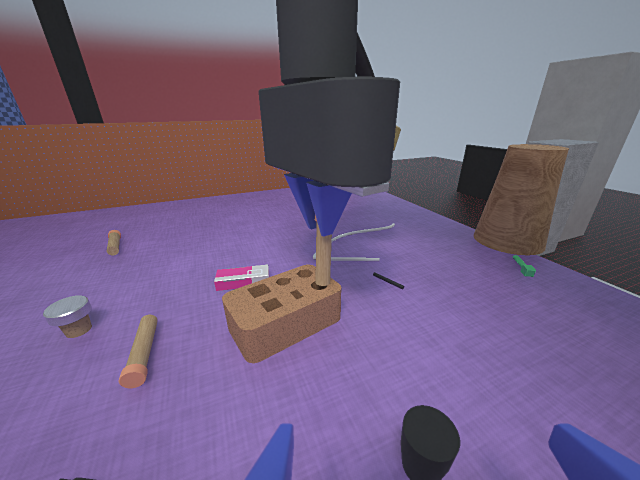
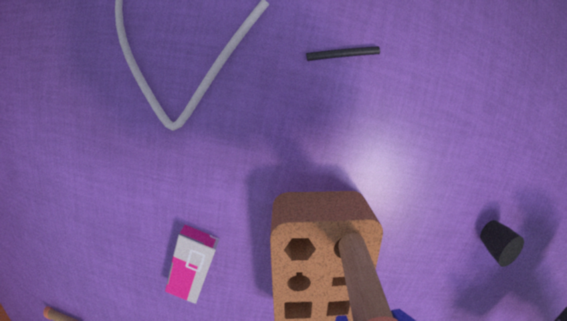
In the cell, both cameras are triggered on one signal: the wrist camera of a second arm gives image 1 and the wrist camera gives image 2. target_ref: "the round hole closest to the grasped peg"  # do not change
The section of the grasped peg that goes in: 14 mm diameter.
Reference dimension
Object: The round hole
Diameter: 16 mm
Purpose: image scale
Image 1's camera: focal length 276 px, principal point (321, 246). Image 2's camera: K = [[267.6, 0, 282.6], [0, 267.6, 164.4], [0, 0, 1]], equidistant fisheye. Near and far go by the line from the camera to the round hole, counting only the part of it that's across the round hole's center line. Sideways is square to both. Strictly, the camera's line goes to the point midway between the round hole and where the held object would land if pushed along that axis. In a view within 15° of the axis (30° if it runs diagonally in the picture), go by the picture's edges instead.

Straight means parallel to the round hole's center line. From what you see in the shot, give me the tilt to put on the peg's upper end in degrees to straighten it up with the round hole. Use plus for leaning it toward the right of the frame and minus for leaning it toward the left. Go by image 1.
-2°
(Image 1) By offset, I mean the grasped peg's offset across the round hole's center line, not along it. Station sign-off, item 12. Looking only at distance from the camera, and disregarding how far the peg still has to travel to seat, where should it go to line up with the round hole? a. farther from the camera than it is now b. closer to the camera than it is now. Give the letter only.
b
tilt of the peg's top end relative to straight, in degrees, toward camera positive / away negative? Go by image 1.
-7°
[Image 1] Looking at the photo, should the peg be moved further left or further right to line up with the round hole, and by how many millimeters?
Further left, 3.4 mm
